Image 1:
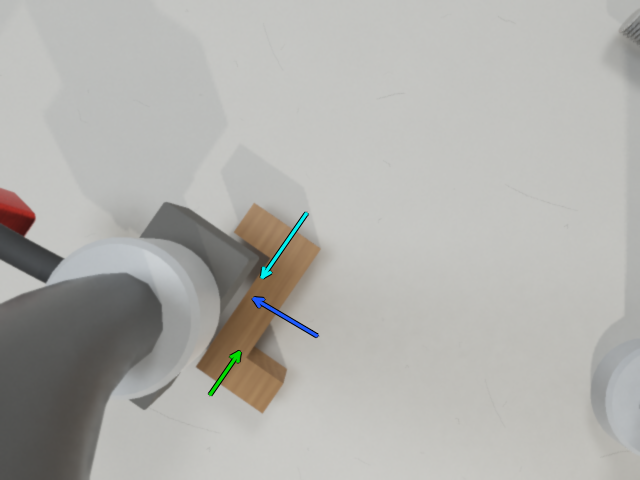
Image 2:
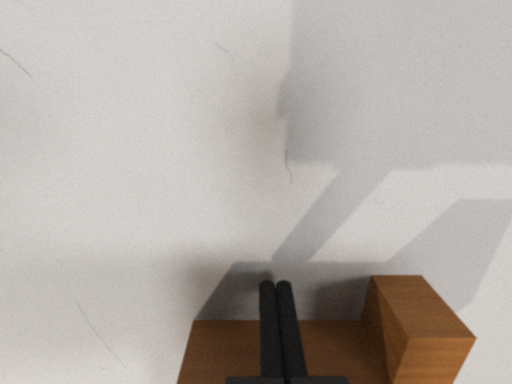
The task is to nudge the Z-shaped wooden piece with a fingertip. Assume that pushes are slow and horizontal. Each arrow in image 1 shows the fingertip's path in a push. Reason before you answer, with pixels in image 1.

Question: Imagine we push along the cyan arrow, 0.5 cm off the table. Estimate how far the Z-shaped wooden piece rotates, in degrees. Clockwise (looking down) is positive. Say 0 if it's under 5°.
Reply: Center of mass: (261, 304)
Path: (306, 213) to (262, 276)
Looking along the push, its line passes 1.2 cm right of the center of mass.
Pushing on the right turns it counterclockwise.
Answer: -7
